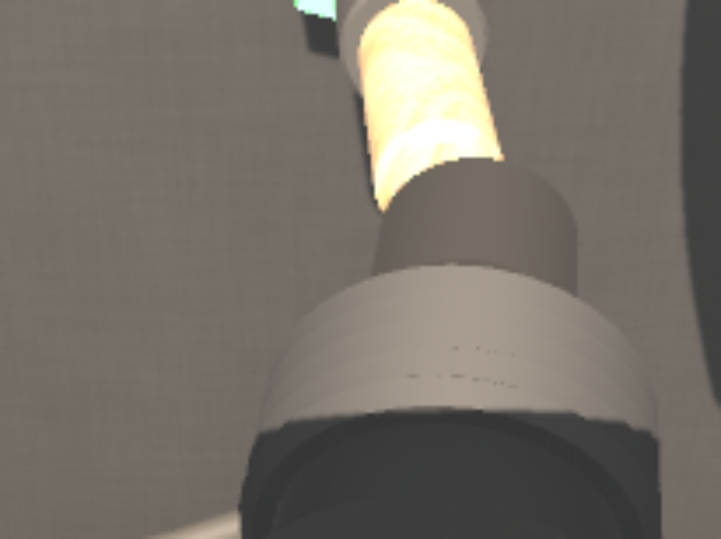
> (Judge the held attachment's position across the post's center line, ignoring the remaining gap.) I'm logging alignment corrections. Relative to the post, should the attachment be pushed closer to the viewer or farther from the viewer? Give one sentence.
It should be pushed farther from the viewer.
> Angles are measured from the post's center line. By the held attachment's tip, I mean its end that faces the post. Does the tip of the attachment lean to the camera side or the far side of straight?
It leans to the camera side, by 3°.
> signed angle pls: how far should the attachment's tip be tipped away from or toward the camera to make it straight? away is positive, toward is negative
+3°
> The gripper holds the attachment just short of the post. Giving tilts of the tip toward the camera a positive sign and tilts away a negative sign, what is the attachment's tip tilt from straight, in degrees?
+3°
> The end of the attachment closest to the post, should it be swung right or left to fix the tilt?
It should be swung left.
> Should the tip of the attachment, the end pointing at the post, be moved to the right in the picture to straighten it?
No
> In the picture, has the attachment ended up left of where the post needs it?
No
